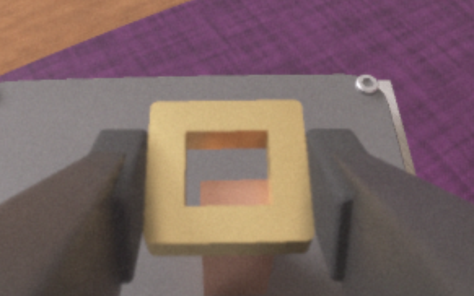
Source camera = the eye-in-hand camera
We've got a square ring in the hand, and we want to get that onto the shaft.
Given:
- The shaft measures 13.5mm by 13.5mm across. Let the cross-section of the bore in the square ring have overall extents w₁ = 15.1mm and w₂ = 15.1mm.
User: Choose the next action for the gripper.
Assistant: Swing the square ring's back end 4° away from the camera, pivoting on its bottom. Shift the square ring 2 mm right and 5 mm toward the camera. Then slide it straight on.
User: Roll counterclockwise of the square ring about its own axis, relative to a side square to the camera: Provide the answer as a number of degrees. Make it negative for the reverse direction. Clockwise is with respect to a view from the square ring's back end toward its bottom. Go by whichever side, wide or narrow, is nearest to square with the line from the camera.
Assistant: 2
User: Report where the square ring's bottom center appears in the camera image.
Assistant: (227, 184)
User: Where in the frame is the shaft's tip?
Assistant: (237, 211)
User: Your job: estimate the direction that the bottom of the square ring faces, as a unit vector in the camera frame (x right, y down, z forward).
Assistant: [-0.02, 0.55, 0.84]
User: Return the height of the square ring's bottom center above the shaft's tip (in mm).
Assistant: 1 mm
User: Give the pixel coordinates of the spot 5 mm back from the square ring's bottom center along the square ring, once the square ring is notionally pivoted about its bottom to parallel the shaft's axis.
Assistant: (228, 169)
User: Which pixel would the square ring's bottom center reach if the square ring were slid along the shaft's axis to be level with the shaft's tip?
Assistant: (227, 188)
